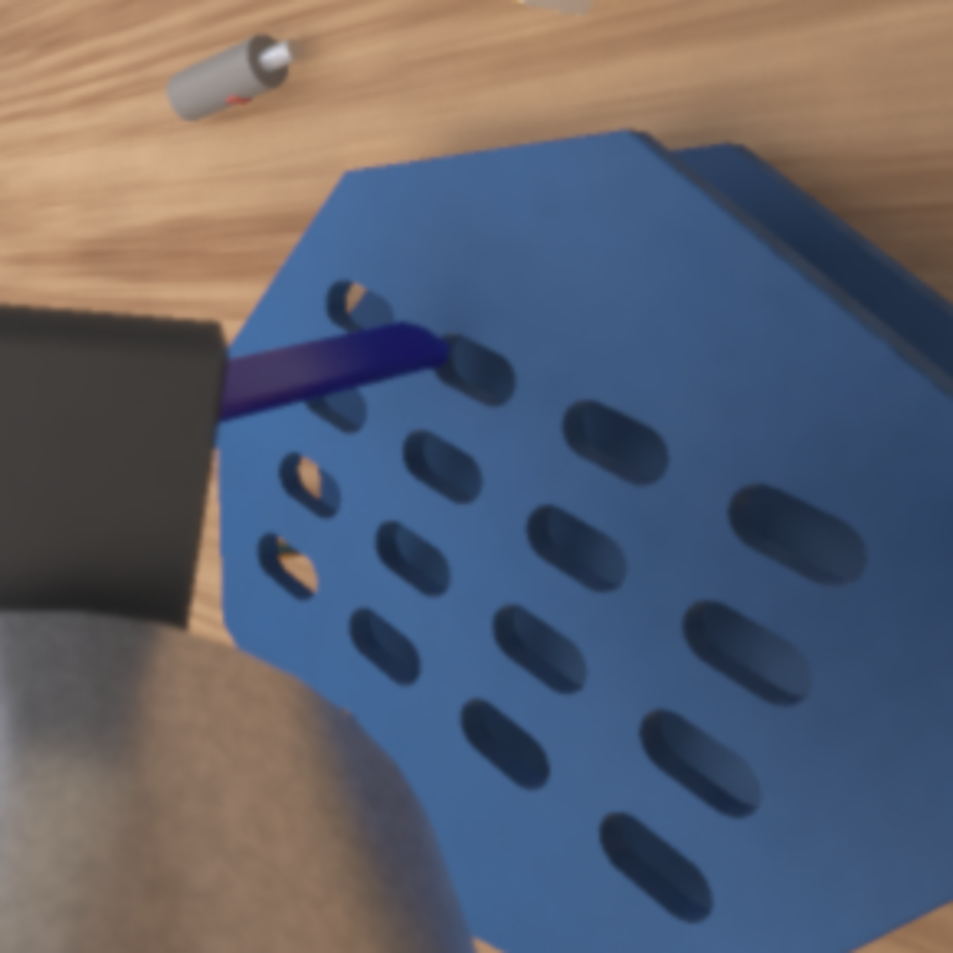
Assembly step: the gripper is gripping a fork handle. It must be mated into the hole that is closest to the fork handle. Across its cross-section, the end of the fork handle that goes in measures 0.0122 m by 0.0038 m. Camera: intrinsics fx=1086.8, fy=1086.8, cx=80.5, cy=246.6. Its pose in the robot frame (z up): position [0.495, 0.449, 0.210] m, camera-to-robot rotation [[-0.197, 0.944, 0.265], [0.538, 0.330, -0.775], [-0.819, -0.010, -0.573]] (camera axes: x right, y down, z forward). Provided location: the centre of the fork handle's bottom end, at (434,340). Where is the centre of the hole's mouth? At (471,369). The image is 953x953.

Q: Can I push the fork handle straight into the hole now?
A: No. Tilt the fork handle's rear end 7° toward the top of the picture and 4° toward the viewer, pivoting on its leading end. Roll it 11° anticlockwise, as seen from its rear end. Shift the fork handle 6 mm toward the bottom of the picture. Then push it straight in.

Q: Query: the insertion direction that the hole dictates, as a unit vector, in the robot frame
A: [0.00, 0.00, -1.00]

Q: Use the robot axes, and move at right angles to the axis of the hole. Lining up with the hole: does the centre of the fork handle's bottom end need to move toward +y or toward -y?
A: +y

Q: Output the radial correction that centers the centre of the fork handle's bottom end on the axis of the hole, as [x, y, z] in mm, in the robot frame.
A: [4.3, 4.6, 0.0]

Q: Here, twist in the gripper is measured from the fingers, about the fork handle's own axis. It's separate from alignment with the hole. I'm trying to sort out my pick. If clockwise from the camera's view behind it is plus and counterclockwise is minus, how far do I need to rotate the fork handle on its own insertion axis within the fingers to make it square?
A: -11°

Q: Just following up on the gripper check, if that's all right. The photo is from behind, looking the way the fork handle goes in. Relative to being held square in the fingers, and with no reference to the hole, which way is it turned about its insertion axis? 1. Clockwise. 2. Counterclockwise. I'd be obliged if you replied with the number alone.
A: 1

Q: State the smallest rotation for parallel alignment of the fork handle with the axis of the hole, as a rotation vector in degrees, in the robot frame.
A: [0, -8, 0]

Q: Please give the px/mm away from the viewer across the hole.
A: 4.6

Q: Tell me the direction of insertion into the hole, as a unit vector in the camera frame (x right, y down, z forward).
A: [0.82, 0.01, 0.57]

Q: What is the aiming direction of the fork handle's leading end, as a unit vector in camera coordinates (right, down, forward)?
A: [0.84, -0.11, 0.53]

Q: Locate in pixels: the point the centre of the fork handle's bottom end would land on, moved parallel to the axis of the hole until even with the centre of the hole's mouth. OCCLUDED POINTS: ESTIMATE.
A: (458,338)

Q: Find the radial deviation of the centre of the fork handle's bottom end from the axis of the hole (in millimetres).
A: 6 mm
